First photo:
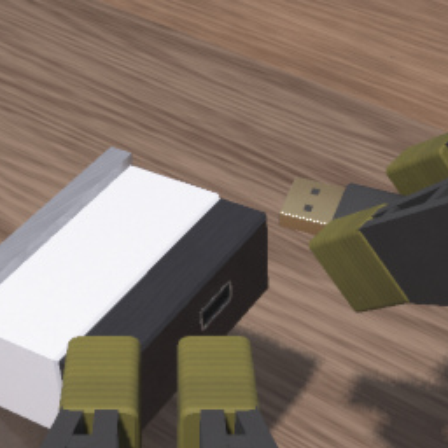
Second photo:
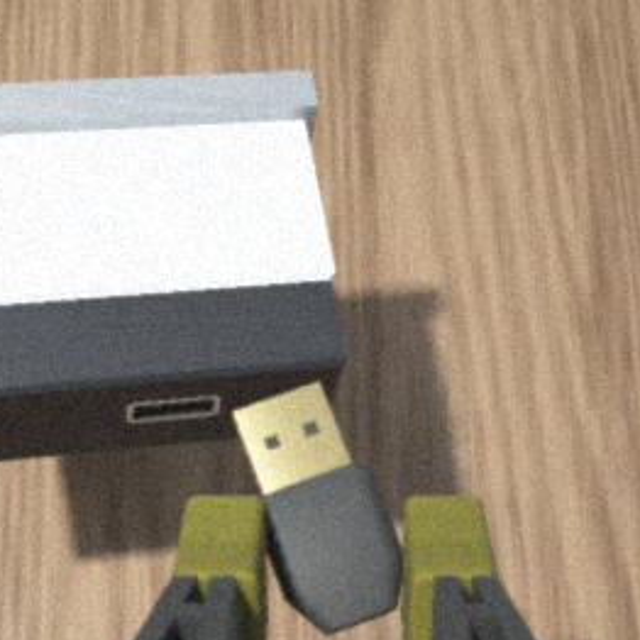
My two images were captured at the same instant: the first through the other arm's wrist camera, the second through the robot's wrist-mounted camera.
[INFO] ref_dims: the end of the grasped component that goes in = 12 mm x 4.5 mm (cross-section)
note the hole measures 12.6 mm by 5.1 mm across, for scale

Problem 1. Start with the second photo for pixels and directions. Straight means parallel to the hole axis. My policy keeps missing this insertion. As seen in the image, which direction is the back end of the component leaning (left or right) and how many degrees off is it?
Right, 11 degrees
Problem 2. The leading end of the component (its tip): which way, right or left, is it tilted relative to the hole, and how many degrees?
Left, 11°
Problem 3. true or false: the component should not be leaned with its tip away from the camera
false
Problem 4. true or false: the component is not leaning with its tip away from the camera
true
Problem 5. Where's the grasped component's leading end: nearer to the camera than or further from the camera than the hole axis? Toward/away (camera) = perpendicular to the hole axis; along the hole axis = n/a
nearer
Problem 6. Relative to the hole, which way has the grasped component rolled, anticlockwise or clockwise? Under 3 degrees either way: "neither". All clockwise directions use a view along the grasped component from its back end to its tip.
anticlockwise
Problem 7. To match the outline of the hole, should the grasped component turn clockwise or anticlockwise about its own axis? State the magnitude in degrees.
clockwise, 8 degrees
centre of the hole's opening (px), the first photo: (216, 305)
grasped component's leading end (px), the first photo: (287, 201)
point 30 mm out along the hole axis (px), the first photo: (324, 345)
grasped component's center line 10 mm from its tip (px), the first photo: (329, 211)
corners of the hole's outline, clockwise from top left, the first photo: (229, 282), (230, 298), (203, 328), (201, 312)
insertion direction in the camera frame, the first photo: [-0.83, -0.36, 0.43]
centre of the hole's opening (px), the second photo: (173, 409)
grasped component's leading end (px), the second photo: (276, 401)
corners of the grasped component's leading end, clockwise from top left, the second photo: (232, 411), (319, 380), (318, 392), (233, 421)
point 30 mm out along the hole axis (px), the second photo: (202, 594)
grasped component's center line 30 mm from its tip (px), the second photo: (358, 613)
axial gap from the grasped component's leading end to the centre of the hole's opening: 14 mm
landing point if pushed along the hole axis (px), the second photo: (258, 306)
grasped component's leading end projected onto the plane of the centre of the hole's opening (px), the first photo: (234, 184)
